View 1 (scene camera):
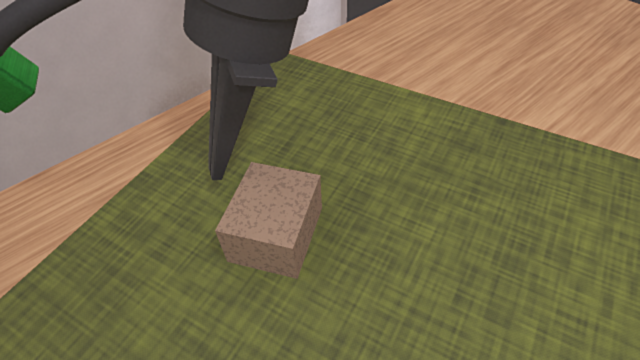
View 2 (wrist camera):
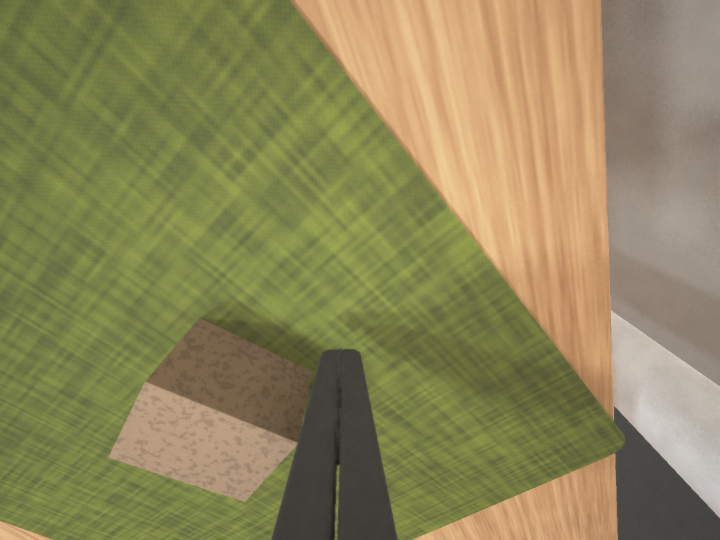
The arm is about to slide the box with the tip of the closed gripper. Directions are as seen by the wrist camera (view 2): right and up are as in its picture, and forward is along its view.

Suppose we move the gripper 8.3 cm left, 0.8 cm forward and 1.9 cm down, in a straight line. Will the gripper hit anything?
Yes.
